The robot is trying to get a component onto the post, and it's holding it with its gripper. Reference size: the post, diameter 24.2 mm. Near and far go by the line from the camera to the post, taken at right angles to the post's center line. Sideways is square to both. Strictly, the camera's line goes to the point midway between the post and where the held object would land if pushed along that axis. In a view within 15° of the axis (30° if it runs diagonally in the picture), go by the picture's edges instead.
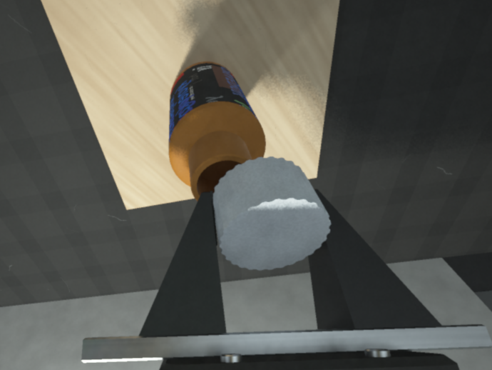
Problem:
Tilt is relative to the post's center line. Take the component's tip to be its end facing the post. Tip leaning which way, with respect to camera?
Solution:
Toward the camera.

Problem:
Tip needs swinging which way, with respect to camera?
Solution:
Away from the camera.

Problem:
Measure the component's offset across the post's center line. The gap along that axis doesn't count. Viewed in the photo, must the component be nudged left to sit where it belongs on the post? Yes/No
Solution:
Yes

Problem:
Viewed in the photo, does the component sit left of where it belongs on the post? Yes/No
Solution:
No

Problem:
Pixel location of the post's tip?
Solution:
(224, 184)

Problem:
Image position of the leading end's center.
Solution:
(258, 196)

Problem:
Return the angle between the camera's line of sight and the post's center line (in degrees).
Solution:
35.6 degrees

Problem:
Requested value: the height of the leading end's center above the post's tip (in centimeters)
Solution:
0.69 cm

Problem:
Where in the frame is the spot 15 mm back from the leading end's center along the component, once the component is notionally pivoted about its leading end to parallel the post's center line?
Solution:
(269, 226)

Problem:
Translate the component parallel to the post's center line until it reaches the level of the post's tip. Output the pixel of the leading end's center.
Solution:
(254, 184)
